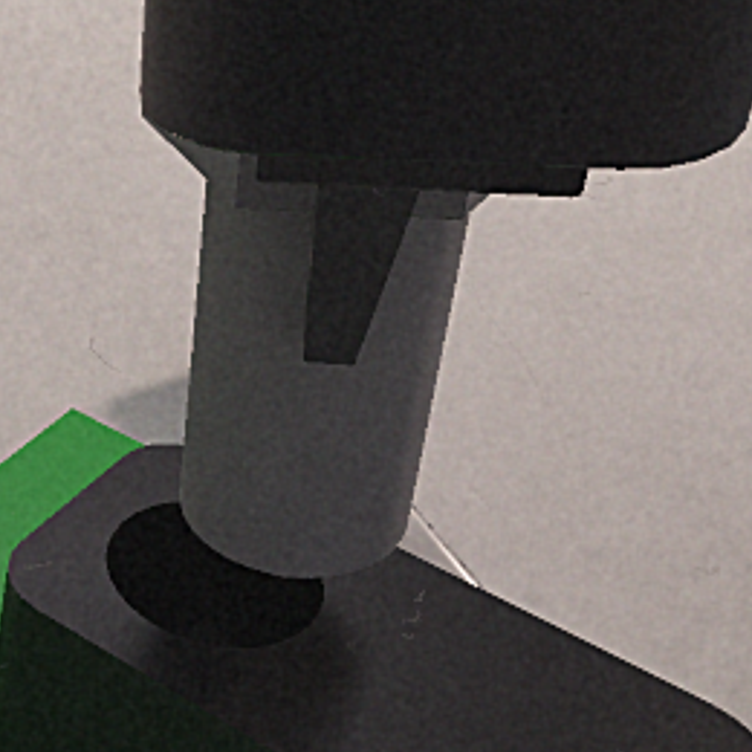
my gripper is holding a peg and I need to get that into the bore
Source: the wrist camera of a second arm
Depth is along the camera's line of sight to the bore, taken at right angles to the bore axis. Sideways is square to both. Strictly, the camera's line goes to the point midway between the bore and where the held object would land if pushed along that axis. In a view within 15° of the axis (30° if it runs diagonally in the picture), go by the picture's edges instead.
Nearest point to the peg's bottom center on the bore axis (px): (228, 512)
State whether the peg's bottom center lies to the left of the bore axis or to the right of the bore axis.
Right
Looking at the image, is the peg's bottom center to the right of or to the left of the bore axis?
Right
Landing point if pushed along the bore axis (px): (273, 571)
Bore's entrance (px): (213, 570)
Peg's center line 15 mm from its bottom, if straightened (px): (316, 425)
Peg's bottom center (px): (290, 514)
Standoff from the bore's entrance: 10.5 mm
